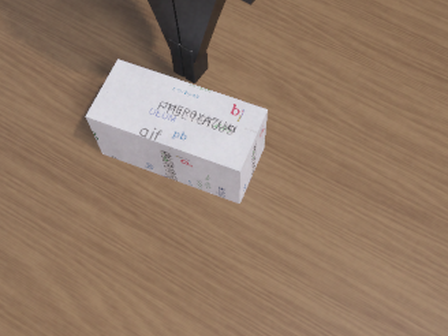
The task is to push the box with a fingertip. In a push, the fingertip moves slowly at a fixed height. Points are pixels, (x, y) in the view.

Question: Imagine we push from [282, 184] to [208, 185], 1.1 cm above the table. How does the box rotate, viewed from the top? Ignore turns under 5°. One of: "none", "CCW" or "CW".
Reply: CW
